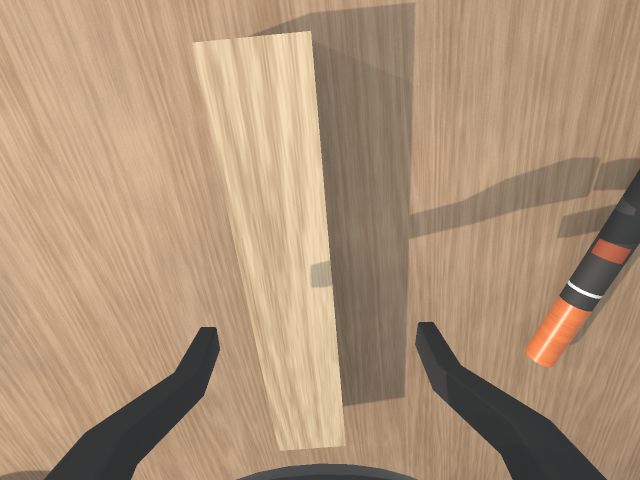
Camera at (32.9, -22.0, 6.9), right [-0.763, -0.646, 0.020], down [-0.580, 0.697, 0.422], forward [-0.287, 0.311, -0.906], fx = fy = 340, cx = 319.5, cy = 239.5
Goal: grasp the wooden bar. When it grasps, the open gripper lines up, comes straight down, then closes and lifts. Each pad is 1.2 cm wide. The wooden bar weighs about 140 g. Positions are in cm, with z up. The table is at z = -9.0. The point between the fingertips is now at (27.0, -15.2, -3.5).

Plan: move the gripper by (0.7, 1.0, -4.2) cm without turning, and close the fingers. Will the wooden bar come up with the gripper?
Yes.

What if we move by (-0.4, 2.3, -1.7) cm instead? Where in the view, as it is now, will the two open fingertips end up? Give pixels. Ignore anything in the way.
(207, 348) and (376, 344)

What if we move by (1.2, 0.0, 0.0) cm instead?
(192, 323) and (395, 318)
